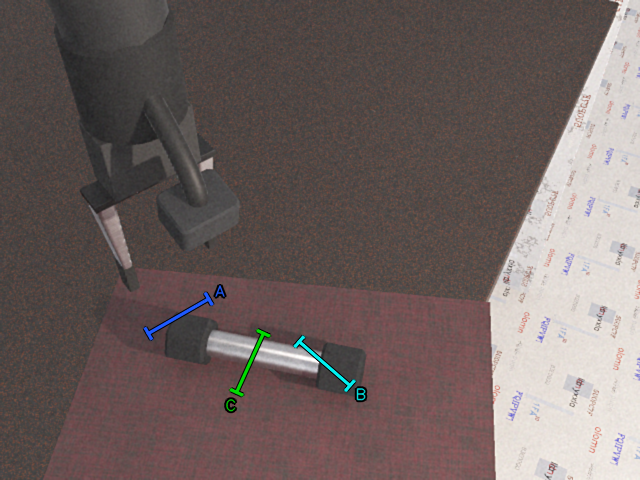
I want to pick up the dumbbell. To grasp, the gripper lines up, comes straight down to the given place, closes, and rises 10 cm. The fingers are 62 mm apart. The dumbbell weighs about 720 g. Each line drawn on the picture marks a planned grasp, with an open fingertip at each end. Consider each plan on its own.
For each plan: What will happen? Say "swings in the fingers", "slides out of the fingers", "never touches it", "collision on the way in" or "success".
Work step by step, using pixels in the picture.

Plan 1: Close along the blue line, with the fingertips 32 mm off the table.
Open fingertips: [148, 333] and [208, 298]
Way in: clear.
The fingers overlap it by 8 mm from their tips.
They meet a corner or a slope.
That's too steep for friction to hold.
Answer: slides out of the fingers

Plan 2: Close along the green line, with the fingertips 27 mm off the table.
Open fingertips: [236, 392] and [263, 333]
Way in: clear.
The fingers overlap it by 5 mm from their tips.
They meet a corner or a slope.
That's too steep for friction to hold.
Answer: slides out of the fingers
